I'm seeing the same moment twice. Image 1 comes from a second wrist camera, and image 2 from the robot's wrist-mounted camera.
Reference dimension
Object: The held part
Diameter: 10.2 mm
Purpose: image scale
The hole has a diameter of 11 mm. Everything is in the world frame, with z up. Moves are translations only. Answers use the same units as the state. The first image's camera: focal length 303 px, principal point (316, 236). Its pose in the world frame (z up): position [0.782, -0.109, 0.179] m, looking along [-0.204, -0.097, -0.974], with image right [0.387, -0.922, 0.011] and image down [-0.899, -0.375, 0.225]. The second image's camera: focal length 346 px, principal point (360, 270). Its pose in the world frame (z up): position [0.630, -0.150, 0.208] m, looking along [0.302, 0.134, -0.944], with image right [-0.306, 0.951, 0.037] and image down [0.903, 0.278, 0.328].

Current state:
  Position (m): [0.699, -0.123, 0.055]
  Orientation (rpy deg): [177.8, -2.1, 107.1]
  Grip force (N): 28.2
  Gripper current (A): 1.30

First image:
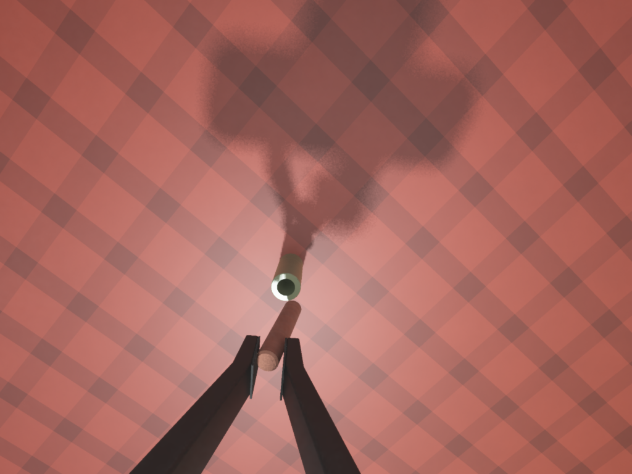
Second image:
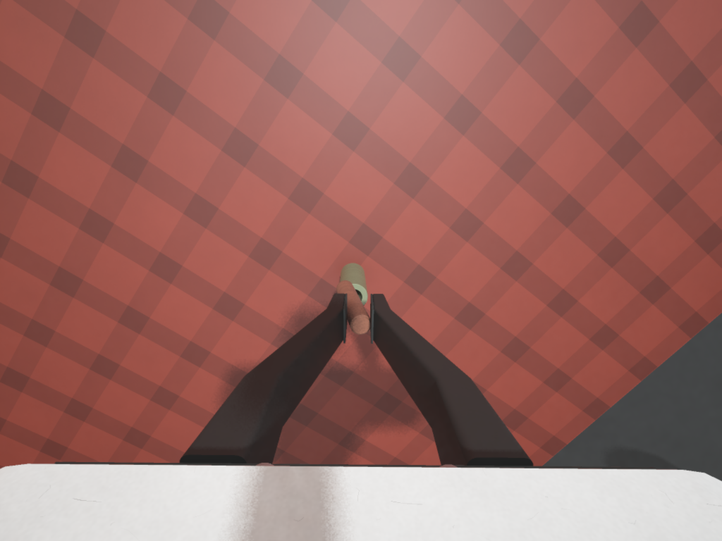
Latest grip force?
28.2 N

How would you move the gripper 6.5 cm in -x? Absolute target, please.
[0.634, -0.123, 0.055]

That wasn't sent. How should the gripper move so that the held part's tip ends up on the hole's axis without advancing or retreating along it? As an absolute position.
[0.706, -0.115, 0.055]
